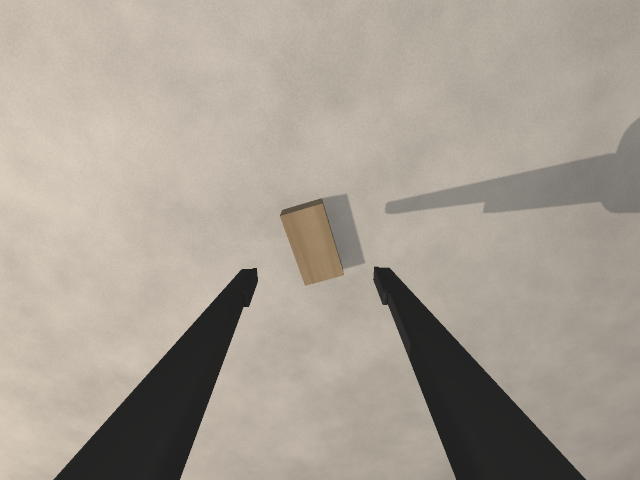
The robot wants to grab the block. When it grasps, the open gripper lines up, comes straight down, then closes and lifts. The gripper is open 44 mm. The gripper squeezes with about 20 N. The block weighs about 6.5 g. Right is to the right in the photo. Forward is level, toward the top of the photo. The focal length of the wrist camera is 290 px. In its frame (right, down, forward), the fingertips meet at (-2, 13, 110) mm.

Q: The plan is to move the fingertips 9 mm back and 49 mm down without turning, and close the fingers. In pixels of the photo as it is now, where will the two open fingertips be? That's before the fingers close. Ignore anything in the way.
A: (274, 246) and (354, 245)

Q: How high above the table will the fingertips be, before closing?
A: 5 mm

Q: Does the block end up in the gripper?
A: Yes

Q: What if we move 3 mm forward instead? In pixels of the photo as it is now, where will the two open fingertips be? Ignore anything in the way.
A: (257, 267) and (374, 265)

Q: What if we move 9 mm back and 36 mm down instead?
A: (272, 255) and (358, 254)

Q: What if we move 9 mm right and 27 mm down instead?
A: (286, 246) and (380, 245)
